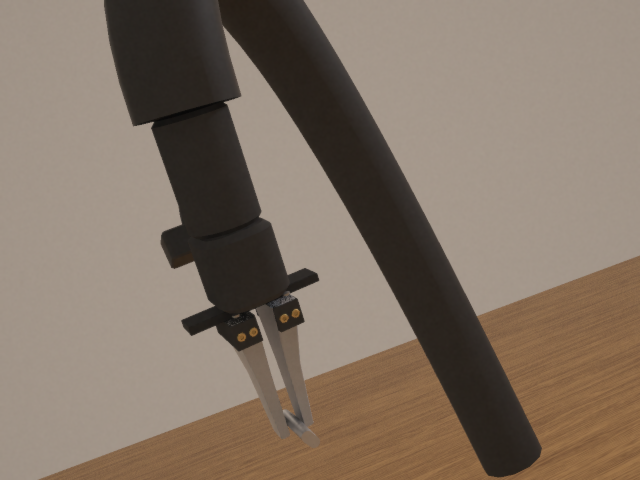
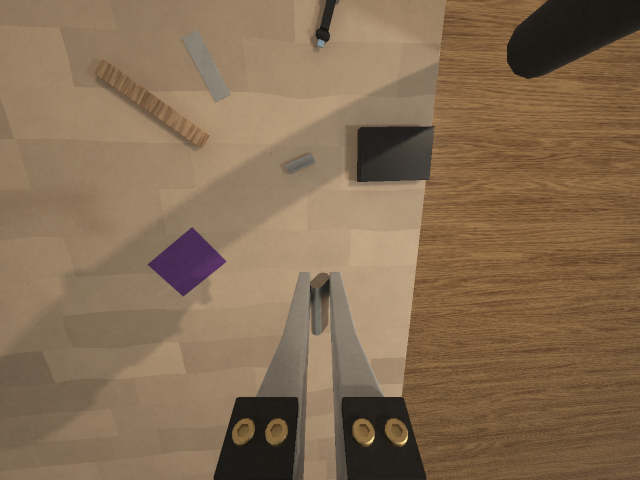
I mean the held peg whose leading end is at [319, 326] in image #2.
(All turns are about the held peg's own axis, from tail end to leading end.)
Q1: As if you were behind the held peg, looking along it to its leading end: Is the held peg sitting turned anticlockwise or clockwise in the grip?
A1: Clockwise
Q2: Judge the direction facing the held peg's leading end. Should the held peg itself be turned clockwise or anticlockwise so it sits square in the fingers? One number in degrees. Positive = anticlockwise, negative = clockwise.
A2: -31
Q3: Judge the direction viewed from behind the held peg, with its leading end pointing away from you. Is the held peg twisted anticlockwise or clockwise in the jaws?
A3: Clockwise
